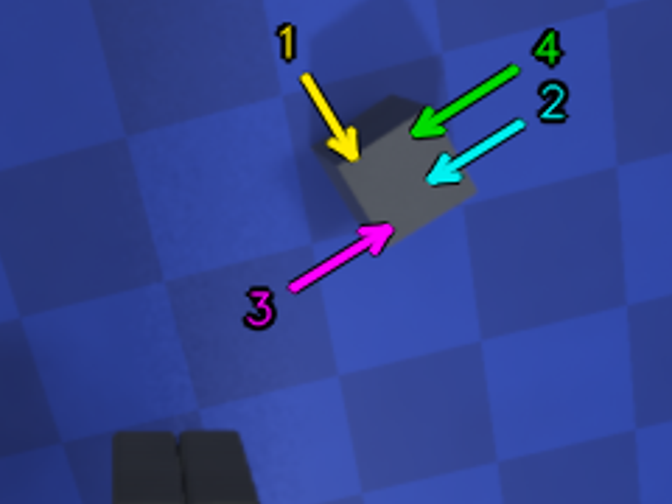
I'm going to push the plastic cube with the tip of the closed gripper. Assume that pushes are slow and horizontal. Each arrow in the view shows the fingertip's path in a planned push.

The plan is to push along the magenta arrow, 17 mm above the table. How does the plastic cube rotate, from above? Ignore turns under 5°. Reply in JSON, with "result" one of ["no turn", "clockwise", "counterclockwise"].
{"result": "counterclockwise"}

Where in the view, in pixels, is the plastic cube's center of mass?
[389, 168]

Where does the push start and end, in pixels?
From [293, 287] to [387, 229]
